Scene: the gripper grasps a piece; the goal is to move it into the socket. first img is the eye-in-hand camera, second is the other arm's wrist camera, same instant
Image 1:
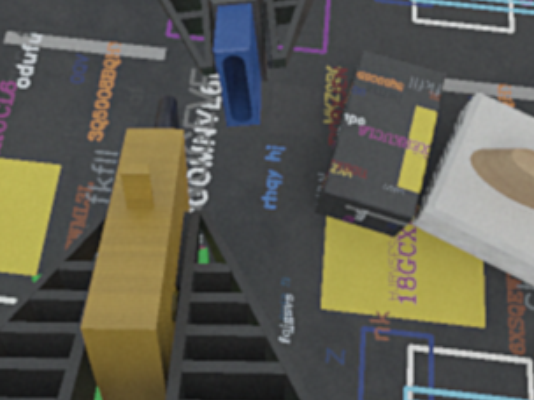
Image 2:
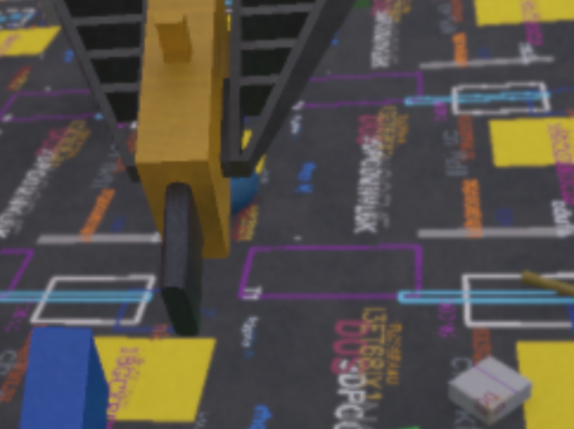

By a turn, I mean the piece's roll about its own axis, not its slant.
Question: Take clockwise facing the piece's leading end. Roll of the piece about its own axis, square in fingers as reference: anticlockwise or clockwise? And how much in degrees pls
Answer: 0°
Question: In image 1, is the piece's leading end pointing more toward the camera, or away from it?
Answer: away
